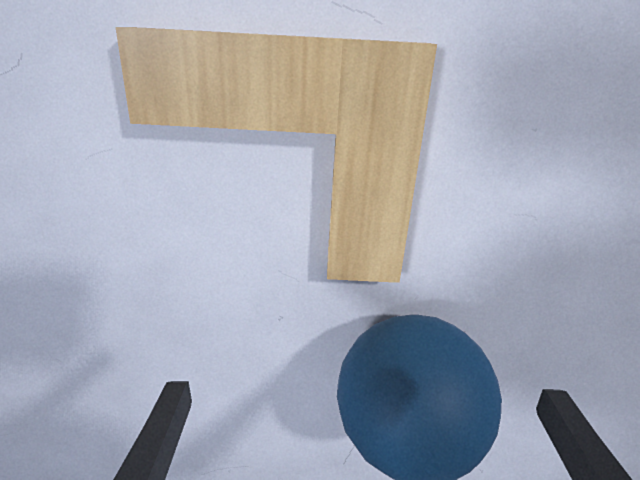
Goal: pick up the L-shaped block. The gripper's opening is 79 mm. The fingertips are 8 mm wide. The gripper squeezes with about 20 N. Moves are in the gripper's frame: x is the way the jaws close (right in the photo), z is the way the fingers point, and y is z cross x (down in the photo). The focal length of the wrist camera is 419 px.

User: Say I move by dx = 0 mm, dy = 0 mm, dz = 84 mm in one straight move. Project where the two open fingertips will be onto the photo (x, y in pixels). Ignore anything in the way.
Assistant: (250, 231) and (445, 235)

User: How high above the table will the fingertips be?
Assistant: -5 mm

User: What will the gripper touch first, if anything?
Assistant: The table
